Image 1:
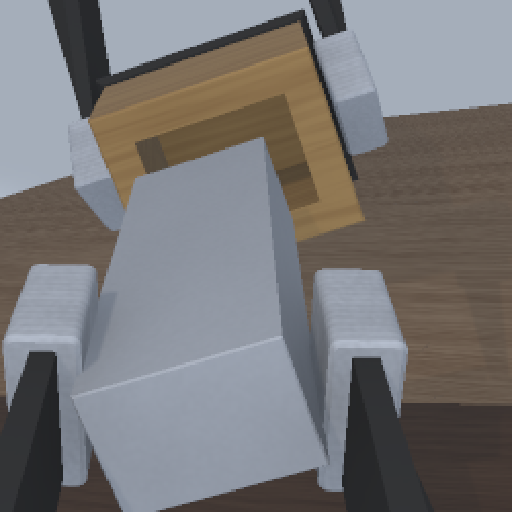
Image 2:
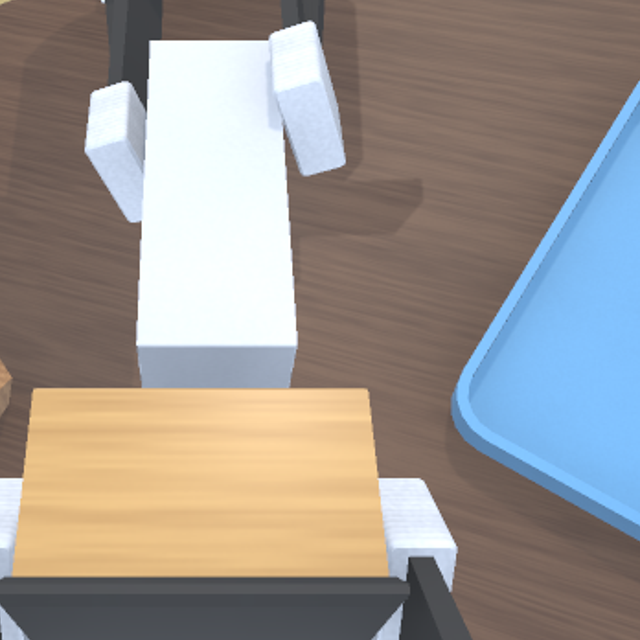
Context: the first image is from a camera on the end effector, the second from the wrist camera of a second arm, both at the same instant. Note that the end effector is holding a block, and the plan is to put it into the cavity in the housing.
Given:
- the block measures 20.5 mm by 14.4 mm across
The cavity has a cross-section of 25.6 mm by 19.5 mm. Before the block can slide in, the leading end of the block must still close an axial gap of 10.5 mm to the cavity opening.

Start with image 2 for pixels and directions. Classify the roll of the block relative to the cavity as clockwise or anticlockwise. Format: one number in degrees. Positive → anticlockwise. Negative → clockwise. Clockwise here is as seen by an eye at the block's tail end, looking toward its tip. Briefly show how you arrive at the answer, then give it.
Across its tip, its midline runs from [140, 374] to [292, 374]
Matched to the cavity, that would run from [140, 374] to [292, 374]
So it's rolled about 0°
=> 0
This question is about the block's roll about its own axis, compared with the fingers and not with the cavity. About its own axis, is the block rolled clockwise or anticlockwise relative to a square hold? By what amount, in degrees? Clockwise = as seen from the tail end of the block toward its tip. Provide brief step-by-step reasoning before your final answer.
Across its tip, its midline runs from [140, 374] to [292, 374]
Square in the fingers, that would run from [146, 386] to [289, 360]
So it's rolled about 20° anticlockwise
=> 20 deg anticlockwise
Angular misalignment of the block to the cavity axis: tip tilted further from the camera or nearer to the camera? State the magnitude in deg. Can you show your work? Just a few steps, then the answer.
Tip at [216, 374]
50 mm back along its center line: [213, 111]
If it were straight, that would be at [213, 111]
The difference has a component of 0.2 px nearer to the camera
At about 4.73 px/mm, that's 0.2 / 4.73 = 0.0 mm
Its tail end leans asin(0.0 / 50) = 0° that way
=> 0 deg
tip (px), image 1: [214, 199]
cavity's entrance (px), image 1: [228, 172]
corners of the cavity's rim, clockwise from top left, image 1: [134, 142], [284, 93], [320, 201], [175, 246]
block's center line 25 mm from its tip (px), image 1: [210, 272]
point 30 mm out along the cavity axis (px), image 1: [226, 249]
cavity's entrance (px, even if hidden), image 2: [200, 445]
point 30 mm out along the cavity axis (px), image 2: [200, 259]
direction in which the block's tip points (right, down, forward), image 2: [0.00, 0.87, -0.49]
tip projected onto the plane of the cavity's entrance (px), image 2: [216, 445]
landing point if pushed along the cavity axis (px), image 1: [216, 175]
